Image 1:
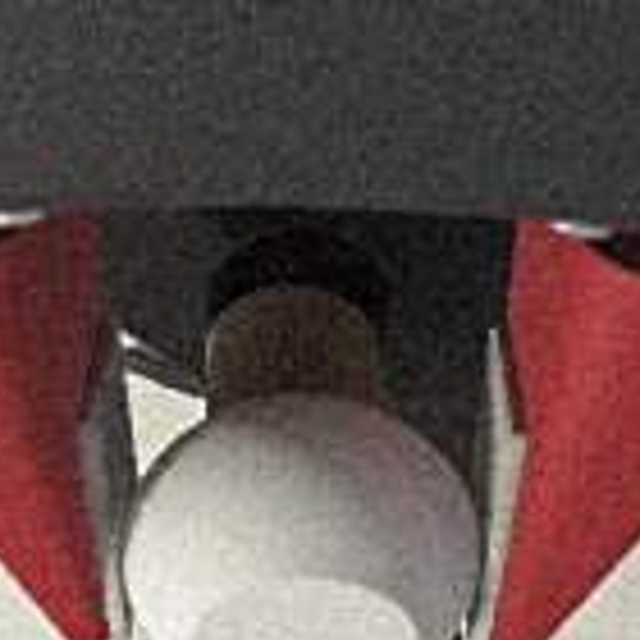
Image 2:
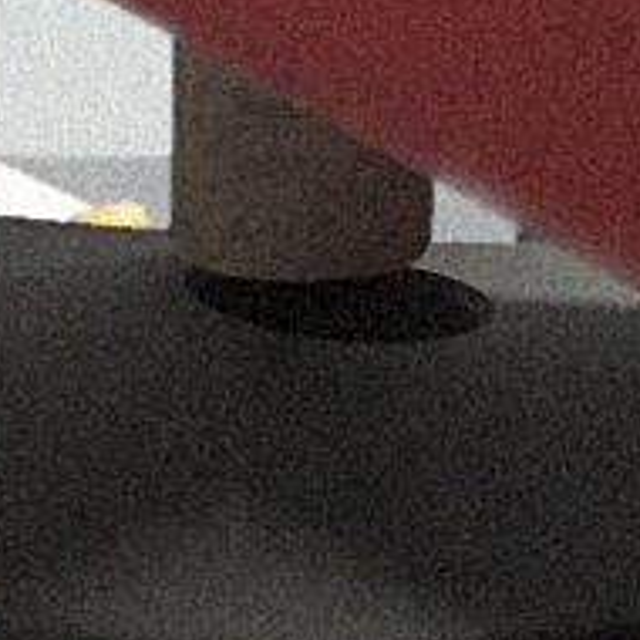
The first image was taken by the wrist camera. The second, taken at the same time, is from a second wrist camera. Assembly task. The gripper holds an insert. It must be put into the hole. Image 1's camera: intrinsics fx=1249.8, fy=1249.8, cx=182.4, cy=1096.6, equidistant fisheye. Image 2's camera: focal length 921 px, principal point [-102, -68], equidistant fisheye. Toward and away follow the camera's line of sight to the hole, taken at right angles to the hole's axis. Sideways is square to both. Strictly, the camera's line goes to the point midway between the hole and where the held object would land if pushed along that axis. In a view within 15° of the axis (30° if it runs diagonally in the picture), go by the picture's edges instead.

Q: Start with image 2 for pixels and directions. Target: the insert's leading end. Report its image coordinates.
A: [300, 249]
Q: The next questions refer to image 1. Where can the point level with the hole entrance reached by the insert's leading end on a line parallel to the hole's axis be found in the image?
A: [292, 336]
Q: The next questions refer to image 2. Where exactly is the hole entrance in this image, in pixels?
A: [340, 292]
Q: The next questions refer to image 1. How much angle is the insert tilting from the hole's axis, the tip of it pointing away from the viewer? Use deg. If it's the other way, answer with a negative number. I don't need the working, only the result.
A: -4
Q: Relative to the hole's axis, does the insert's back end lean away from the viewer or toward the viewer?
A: Away
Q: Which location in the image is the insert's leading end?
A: [291, 345]
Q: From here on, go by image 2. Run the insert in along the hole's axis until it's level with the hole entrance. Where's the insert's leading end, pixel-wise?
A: [296, 274]
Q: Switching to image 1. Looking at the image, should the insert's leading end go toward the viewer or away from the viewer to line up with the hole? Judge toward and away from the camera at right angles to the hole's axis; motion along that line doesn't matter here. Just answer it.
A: Toward
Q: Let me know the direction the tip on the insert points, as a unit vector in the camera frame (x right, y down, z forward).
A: [0.02, -0.97, 0.26]
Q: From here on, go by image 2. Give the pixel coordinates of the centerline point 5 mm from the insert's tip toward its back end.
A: [303, 179]
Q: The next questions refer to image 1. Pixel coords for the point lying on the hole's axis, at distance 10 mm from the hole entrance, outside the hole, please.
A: [302, 355]
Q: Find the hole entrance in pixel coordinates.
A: [303, 303]
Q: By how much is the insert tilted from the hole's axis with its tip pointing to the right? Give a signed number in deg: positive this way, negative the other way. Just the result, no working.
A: -3
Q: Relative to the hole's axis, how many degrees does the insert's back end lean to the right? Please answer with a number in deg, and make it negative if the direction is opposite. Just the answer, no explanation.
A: 3
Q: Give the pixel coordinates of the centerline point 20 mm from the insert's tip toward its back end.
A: [297, 469]
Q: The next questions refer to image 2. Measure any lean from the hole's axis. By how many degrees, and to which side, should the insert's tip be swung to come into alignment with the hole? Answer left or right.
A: 5 degrees, left
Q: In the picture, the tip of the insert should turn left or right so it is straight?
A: left
